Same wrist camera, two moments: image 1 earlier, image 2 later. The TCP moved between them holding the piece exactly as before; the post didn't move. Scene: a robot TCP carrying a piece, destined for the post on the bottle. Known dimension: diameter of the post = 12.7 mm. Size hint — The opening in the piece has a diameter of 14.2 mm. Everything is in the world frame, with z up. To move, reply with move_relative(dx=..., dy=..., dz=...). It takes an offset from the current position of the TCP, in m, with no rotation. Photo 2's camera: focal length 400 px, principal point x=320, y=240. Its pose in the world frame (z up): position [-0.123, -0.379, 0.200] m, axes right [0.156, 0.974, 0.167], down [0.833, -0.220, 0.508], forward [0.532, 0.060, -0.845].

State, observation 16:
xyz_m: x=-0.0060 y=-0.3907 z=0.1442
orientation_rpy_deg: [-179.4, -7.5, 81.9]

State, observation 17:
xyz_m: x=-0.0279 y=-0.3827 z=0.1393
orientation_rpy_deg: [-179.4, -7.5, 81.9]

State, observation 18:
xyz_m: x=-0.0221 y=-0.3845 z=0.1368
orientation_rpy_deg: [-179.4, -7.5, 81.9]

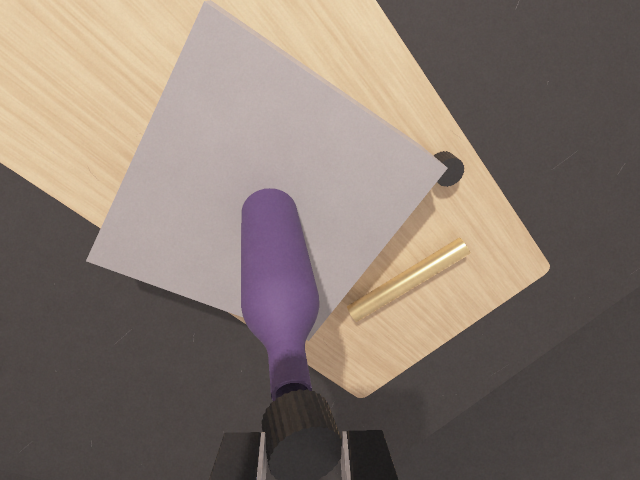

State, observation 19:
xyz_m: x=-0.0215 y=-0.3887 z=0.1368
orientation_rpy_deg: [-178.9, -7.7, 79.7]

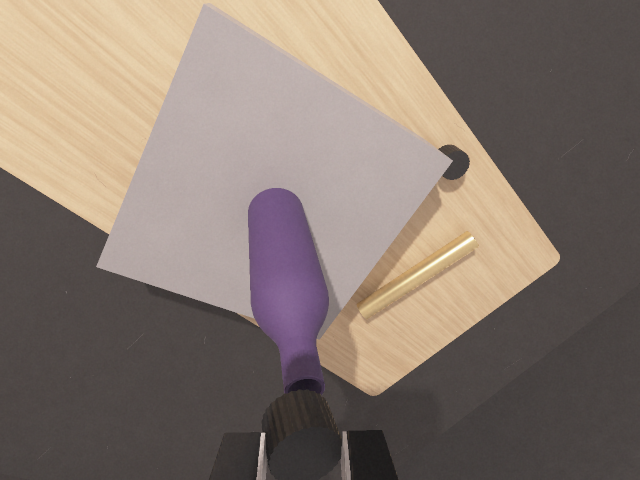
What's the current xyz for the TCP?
x=-0.0215 y=-0.3887 z=0.1368

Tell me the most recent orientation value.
[-178.9, -7.7, 79.7]
